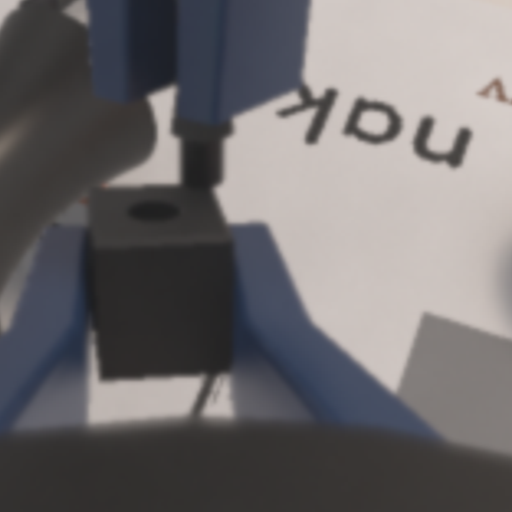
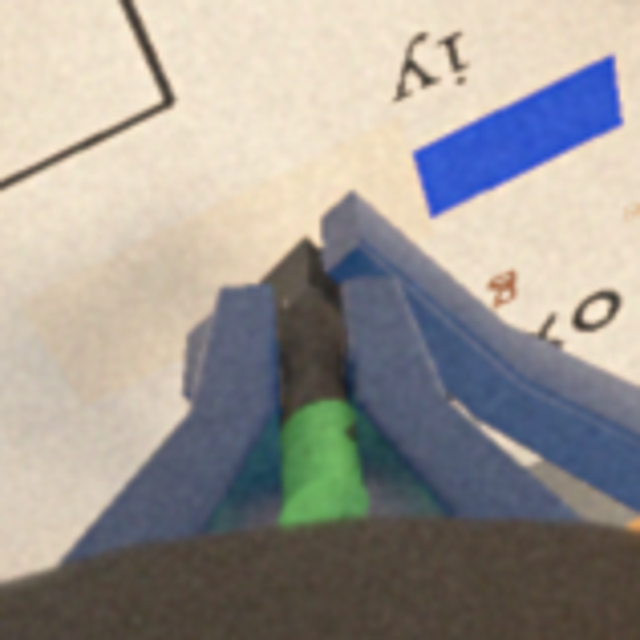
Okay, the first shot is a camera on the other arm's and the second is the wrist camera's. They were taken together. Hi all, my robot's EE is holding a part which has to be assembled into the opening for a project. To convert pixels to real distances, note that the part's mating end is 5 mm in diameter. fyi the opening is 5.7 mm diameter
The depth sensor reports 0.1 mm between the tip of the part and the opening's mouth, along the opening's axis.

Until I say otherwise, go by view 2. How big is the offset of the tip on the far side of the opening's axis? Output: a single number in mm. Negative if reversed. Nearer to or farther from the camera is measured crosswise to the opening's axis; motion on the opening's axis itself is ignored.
-9.5
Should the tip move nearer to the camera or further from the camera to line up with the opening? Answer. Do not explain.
Further
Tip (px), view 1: (201, 181)
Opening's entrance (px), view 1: (154, 210)
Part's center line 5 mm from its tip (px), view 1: (202, 138)
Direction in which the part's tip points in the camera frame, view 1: [0.02, 0.91, 0.41]
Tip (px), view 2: (307, 308)
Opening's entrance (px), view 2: (320, 393)
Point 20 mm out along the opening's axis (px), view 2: (328, 492)
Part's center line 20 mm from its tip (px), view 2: (314, 400)
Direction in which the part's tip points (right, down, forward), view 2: [-0.01, -0.43, 0.90]
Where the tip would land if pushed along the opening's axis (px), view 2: (307, 308)
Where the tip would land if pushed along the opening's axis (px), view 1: (201, 182)
